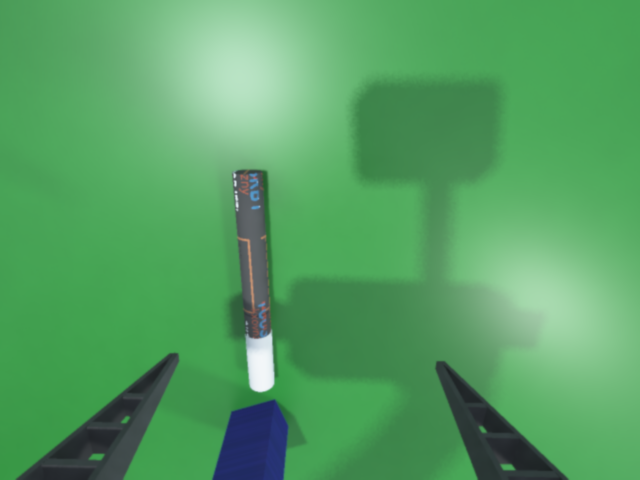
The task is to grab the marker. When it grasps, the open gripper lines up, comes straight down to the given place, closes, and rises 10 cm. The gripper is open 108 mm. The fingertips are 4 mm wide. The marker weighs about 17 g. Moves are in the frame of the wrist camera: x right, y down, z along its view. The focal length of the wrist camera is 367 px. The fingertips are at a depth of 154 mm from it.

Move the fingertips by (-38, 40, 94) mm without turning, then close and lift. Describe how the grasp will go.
It's held firmly, and lifts cleanly.

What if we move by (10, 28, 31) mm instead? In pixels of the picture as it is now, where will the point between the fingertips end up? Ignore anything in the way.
(329, 395)

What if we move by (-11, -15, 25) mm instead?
(287, 312)

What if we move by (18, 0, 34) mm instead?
(345, 338)
